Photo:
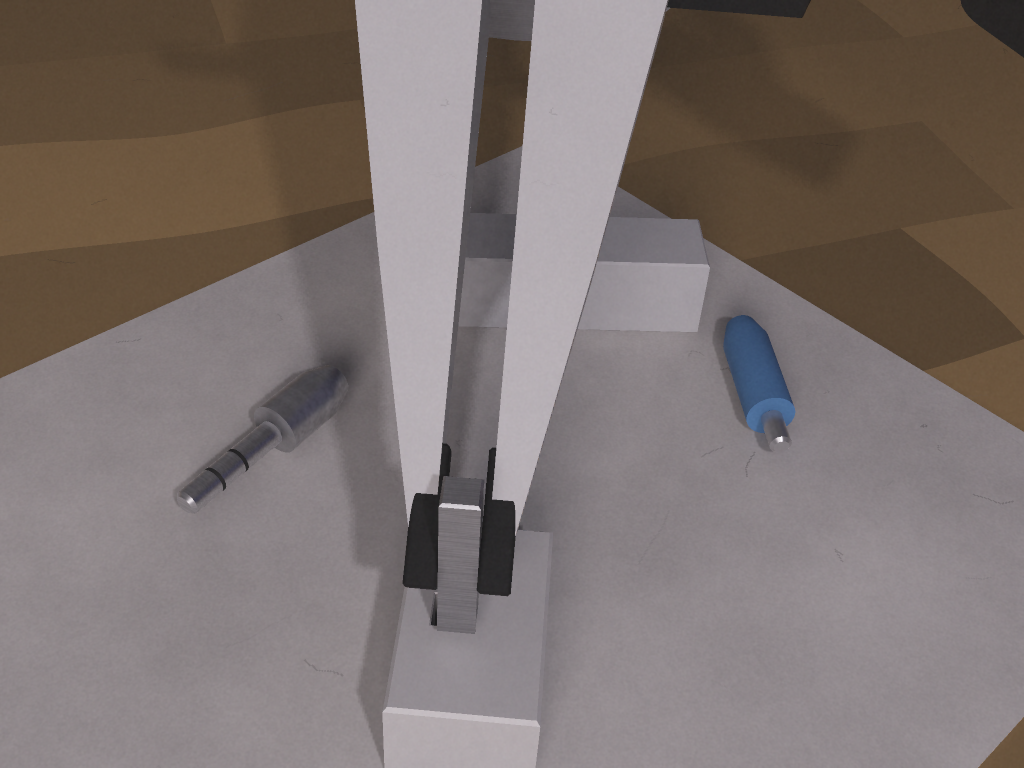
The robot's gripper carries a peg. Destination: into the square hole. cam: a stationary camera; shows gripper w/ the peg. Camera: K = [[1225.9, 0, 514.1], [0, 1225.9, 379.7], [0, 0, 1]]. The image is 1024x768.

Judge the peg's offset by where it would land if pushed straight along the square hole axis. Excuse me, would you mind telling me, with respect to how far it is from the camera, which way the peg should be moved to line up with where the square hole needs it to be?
Farther from the camera
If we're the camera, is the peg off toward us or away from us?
toward us
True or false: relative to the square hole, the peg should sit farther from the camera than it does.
True
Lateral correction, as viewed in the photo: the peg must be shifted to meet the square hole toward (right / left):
Left
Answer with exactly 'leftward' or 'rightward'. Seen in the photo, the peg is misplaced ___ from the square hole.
rightward
